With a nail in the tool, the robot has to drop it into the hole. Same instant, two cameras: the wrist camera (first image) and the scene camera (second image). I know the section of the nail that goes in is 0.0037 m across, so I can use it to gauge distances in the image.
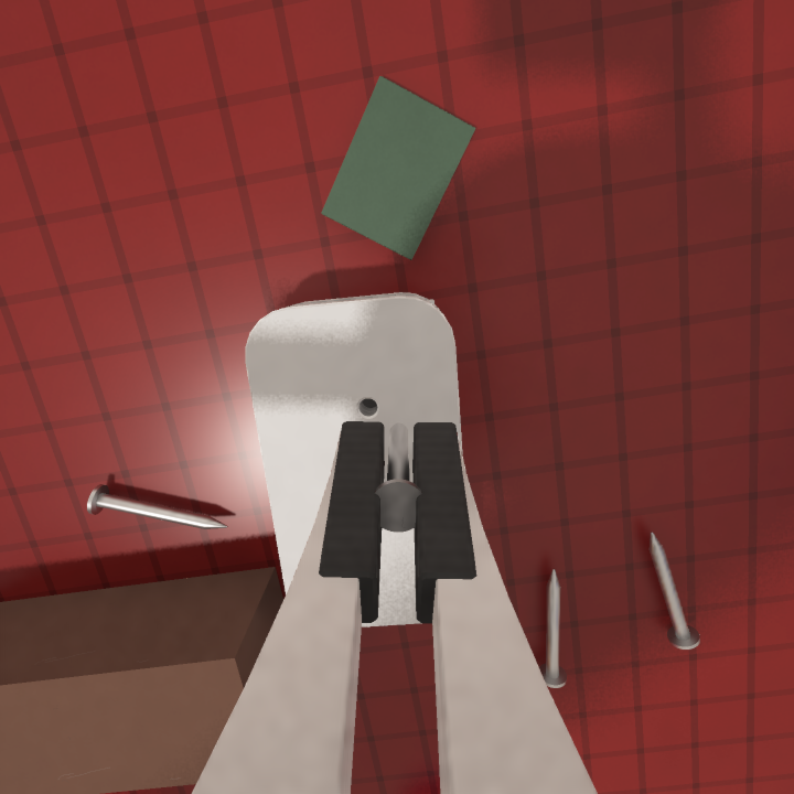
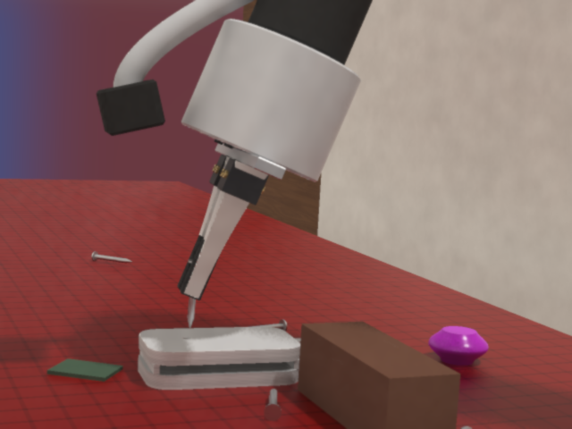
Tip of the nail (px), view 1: [398, 422]
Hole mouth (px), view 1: [368, 407]
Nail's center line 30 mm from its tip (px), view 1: [398, 487]
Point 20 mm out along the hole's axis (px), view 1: [359, 437]
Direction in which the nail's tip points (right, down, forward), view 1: [0.01, -0.29, 0.96]
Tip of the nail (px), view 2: [189, 327]
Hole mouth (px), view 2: [187, 337]
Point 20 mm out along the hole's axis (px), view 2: [188, 300]
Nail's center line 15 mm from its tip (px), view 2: [192, 300]
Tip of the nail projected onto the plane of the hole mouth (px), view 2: [189, 334]
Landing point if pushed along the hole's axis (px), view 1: [399, 417]
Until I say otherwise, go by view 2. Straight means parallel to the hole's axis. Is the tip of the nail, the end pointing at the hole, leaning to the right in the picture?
No
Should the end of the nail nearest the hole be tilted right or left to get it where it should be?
right
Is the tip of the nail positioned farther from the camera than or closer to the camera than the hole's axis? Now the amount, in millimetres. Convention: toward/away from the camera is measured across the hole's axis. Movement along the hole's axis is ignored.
Farther, 7.2 mm
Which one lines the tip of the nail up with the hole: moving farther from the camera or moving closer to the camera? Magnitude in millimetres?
Closer, 7.2 mm
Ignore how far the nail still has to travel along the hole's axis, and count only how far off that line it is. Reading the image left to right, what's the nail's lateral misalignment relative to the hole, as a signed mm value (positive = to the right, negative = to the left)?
+1.2 mm
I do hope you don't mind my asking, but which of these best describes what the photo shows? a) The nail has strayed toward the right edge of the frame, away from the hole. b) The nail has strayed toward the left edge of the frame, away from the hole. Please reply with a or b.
a
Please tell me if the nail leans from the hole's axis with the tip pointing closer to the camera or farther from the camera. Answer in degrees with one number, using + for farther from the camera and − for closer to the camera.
-1
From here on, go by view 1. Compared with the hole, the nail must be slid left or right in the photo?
Left
